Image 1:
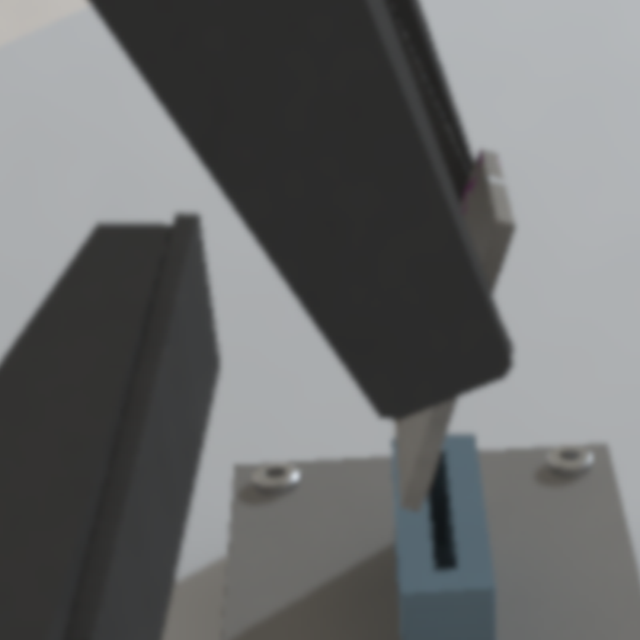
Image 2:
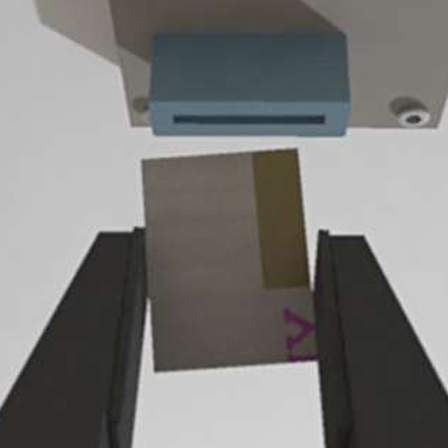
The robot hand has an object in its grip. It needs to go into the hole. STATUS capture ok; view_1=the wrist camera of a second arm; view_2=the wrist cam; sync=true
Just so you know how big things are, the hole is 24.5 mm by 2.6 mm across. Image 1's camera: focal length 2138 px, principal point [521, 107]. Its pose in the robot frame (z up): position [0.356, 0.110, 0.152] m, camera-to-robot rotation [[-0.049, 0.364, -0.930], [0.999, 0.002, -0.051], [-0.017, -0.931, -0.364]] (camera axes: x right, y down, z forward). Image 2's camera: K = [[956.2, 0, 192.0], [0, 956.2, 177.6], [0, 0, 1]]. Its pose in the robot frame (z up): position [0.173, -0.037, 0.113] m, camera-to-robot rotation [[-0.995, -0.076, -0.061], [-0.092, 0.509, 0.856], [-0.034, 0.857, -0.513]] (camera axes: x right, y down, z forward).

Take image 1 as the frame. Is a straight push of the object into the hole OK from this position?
No. Tilt the object's rear end 19.3° left and 5.8° toward the camera, pivoting on its leading end. Shift the object 0.35 cm right and 0.46 cm away from the camera. Then push it straight in.
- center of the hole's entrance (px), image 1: [440, 507]
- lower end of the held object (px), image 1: [405, 460]
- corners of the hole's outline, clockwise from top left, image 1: [423, 451], [445, 450], [458, 569], [433, 571]
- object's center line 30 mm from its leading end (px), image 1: [491, 202]
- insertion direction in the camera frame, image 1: [0.02, 0.93, 0.36]
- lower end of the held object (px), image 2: [219, 154]
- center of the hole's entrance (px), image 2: [248, 119]
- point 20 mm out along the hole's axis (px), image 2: [248, 230]
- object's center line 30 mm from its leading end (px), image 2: [234, 353]
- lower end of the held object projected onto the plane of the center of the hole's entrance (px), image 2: [220, 106]
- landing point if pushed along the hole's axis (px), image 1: [408, 532]
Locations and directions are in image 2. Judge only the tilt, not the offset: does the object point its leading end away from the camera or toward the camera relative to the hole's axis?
toward
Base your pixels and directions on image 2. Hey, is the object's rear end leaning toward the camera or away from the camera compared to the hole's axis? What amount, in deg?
away, 19.4°
